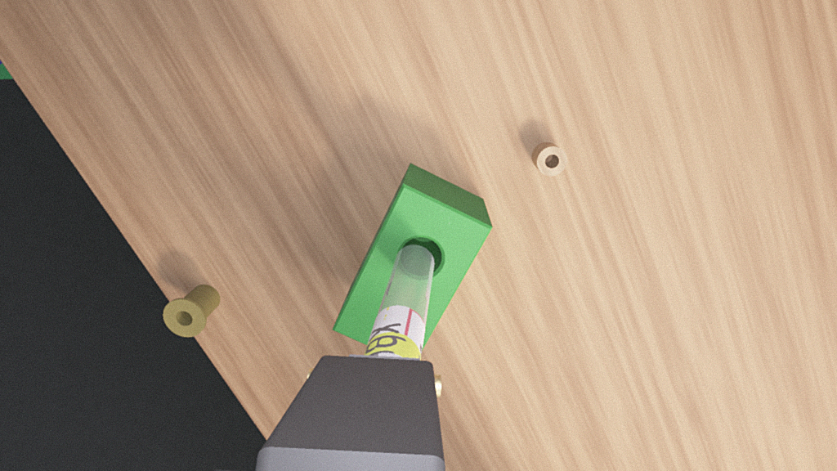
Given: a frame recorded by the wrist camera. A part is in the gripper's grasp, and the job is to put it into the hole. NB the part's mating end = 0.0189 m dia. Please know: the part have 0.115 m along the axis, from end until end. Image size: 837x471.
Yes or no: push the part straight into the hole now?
No. Tilt the part's rear end 2 degrees to the right and 4 degrees nearer to the camera, pivoting on its tip. Shift the part 2.7 mm to the right and 2.1 mm nearer to the camera. Then push it straight in.
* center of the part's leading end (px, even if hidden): [414, 261]
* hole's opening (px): [420, 257]
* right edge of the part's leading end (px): [432, 264]
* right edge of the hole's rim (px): [441, 260]
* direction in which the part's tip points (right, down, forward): [0.09, -0.38, 0.92]
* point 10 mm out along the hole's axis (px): [420, 265]
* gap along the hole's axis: 0.8 mm
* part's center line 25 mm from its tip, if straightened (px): [411, 283]
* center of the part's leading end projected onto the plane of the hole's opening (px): [415, 261]
